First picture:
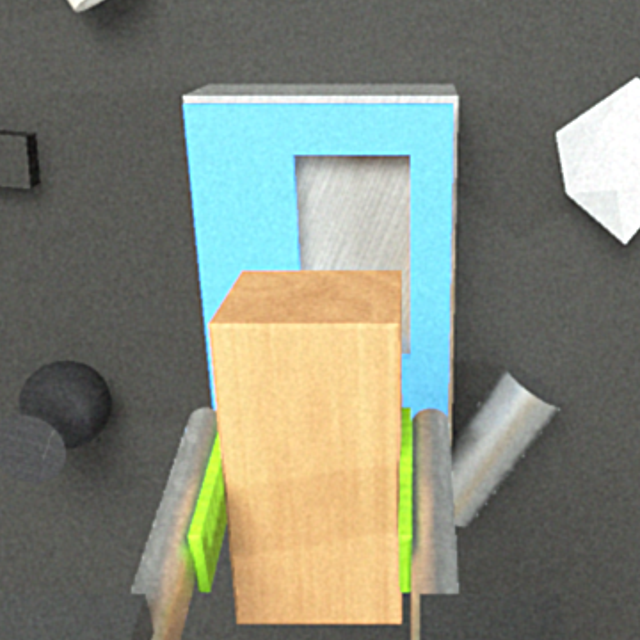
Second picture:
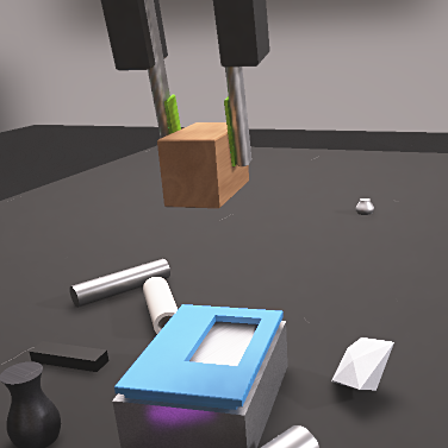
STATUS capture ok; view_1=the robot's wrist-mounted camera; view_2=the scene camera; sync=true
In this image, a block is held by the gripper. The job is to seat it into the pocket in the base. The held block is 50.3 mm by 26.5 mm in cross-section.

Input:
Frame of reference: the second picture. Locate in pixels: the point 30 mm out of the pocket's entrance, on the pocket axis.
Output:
x=221, y=289
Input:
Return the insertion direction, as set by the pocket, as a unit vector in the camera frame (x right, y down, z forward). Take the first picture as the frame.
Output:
[0.00, -0.44, 0.90]
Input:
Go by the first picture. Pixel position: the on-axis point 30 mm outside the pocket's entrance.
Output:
x=346, y=295
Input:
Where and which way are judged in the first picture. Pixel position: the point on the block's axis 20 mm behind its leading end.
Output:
x=317, y=456
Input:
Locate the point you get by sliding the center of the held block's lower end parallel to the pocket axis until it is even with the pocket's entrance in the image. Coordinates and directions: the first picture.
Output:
x=355, y=280
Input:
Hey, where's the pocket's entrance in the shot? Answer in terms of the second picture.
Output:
x=225, y=338
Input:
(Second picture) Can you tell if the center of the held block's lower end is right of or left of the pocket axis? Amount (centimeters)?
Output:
0.16 cm left
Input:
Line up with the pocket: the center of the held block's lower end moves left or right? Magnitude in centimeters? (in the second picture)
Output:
0.16 cm right
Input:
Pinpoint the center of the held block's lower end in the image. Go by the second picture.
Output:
x=209, y=193
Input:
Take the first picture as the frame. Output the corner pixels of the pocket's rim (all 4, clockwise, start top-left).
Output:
x=292, y=154, x=410, y=154, x=411, y=359, x=303, y=358
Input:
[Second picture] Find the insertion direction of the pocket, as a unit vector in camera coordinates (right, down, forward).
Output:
[0.05, 0.92, 0.39]
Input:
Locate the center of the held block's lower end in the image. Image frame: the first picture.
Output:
x=328, y=408
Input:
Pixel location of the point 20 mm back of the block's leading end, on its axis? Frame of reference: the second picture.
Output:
x=206, y=152
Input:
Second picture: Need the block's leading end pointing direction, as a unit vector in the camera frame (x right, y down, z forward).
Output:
[0.04, 0.92, 0.39]
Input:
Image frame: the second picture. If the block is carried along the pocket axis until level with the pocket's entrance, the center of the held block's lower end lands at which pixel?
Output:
x=222, y=342
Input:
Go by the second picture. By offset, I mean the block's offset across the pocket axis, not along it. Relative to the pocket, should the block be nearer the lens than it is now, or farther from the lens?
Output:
Farther
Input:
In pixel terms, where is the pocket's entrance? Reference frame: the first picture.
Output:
x=354, y=261
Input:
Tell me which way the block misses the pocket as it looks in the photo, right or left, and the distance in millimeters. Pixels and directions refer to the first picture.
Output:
Right, 1.2 millimeters
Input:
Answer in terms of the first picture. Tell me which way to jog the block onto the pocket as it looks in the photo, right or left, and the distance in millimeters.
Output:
Left, 1.2 millimeters
